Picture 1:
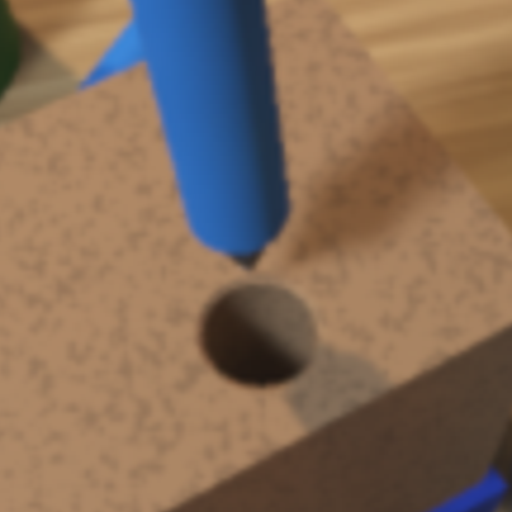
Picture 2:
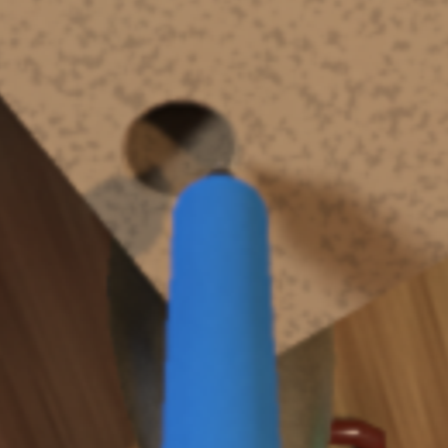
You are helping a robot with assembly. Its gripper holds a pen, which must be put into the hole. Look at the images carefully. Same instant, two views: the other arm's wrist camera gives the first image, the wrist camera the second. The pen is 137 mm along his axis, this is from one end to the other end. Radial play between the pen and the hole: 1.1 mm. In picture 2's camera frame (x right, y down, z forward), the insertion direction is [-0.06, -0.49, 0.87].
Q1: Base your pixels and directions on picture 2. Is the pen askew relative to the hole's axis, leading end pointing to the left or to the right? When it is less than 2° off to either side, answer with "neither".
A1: Right

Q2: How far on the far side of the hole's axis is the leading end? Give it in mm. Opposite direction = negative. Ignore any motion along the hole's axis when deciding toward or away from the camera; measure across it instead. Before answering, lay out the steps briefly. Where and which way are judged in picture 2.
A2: Picture 2: leading end at (219, 167), hole at (180, 152)
Picture 1: leading end at (249, 268), hole at (260, 331)
Let g be the gap along the axis, d the offset away from picture 2's camera, and s the offset to the right in picture 2
s ≈ 4.0 mm
In picture 2 it looks 2.0 mm out along the axis: 0.49 g + 0.87 d - 0.02 s = 2.0
In picture 1 it looks -1.4 mm across the axis (right is positive): 1.0 d - 0.09 s = -1.4
Solving: g = 6.1 mm, d = -1.0 mm
So: -1.0

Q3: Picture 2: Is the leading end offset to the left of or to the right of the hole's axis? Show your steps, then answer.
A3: Leading end at (219, 167), hole at (180, 152)
Gap along the axis ≈ 6.0 mm
Pushed straight in, it lands at (216, 140)
Its miss has a component of 37.1 px to the right
Scale that way ≈ 9.21 px/mm
Offset = 37.1 / 9.21 = 4.0 mm
So: Right

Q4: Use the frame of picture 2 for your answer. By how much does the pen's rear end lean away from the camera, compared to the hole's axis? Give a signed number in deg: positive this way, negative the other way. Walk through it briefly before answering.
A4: If it were straight, the pen would be seen about 30° from end-on
It's seen about 24° from end-on
Its rear end leans 30 - 24 = 6° nearer to the camera, so its leading end points further from the camera
So: -6
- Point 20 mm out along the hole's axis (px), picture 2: (189, 248)
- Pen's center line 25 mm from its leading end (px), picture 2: (220, 273)
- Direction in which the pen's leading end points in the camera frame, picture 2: [0.00, -0.41, 0.91]
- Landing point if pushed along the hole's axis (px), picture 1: (249, 296)

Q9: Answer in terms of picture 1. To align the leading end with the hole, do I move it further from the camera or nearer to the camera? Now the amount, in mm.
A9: Nearer, 3.9 mm

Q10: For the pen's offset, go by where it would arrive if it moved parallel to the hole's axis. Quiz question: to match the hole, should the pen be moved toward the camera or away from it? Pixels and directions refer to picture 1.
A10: Toward it
